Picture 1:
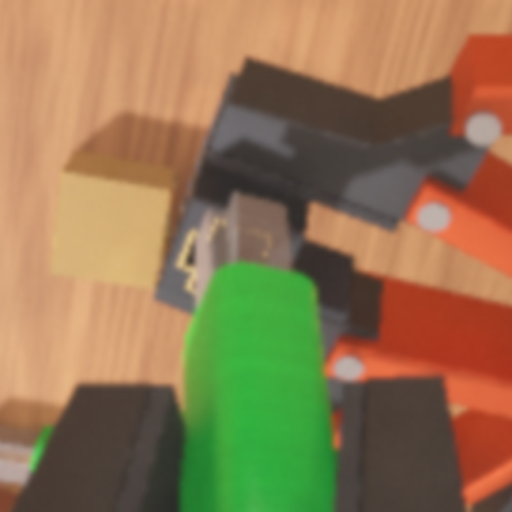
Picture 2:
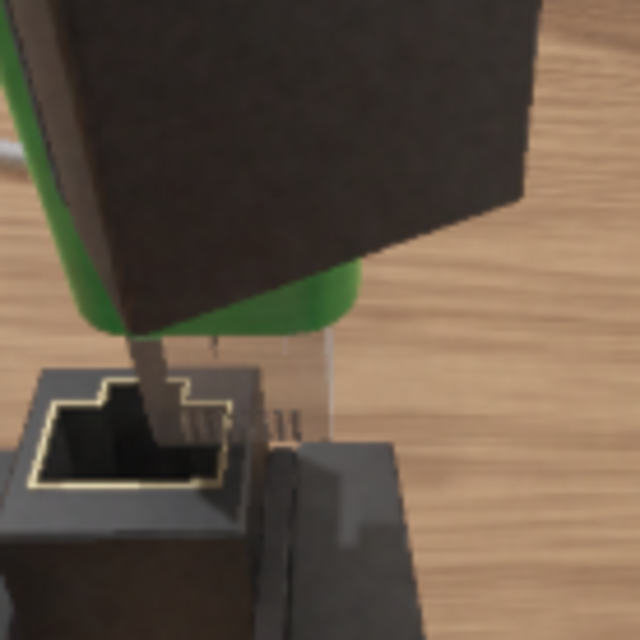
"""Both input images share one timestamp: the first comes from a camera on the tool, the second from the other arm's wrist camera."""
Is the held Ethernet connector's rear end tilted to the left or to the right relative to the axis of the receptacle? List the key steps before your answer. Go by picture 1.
Leading end at [244, 233]
30 mm back along its center line: [254, 416]
If it were straight, that would be at [207, 404]
The difference has a component of 49.2 px to the right
At about 9.93 px/mm, that's 49.2 / 9.93 = 5.0 mm
Its rear end leans asin(5.0 / 30) = 10° that way, so its leading end points to the left
Answer: right

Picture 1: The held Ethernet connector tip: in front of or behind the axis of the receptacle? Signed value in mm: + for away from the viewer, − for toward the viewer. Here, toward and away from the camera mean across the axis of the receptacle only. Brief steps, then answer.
Picture 1: leading end at [244, 233], receptacle at [229, 263]
Picture 2: leading end at [248, 403], receptacle at [134, 443]
Let g be the gap along the axis, d the offset away from picture 1's camera, and s the offset to the right in picture 1
s ≈ 1.0 mm
In picture 1 it looks -4.2 mm out along the axis: 0.62 g + 0.78 d - 0.01 s = -4.2
In picture 2 it looks 7.9 mm across the axis (right is positive): -0.99 d - 0.15 s = 7.9
Solving: g = 3.5 mm, d = -8.1 mm
Answer: -8.1

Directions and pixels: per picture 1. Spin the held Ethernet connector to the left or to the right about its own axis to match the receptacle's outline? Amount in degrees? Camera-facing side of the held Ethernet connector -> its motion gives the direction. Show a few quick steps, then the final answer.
Across its leading end, its midline runs from [211, 225] to [277, 241]
Matched to the receptacle, that would run from [210, 225] to [277, 240]
So it's rolled about 0°
Answer: 0°

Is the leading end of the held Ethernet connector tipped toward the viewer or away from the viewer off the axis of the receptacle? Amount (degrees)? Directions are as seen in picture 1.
2° toward

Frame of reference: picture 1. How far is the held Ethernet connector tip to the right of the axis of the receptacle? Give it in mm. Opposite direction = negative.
1.0

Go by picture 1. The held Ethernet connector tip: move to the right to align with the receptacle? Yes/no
no

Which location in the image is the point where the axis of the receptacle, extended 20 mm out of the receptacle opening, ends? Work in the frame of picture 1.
[205, 366]

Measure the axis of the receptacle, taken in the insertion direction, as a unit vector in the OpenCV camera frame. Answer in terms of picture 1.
[-0.04, -0.58, 0.82]

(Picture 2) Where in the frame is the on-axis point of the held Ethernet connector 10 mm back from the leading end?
[232, 312]

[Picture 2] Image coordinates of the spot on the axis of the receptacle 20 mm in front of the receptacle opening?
[84, 214]

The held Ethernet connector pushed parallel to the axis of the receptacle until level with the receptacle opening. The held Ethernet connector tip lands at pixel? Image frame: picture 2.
[252, 439]

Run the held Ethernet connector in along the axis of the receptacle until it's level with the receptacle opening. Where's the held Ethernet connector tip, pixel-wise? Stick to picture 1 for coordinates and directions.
[248, 217]

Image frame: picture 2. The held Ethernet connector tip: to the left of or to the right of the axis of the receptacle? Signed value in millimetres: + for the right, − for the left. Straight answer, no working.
8.0

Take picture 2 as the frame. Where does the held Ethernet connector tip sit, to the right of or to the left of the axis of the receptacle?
right
